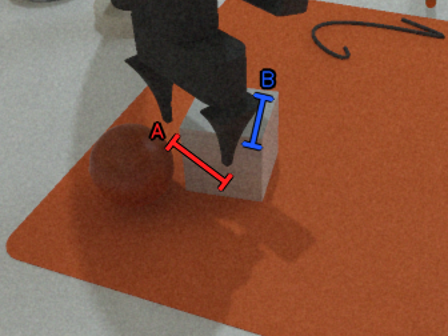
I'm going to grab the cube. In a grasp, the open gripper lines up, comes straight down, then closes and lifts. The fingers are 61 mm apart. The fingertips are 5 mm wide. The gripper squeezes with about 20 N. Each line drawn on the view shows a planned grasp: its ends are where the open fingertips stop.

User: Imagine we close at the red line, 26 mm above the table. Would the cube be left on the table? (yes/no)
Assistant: yes
